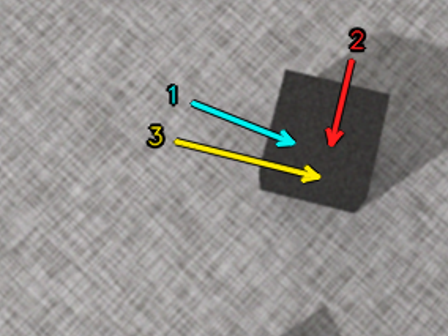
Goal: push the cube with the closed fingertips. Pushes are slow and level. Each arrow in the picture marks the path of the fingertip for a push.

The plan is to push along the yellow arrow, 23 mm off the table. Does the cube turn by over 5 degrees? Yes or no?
Yes
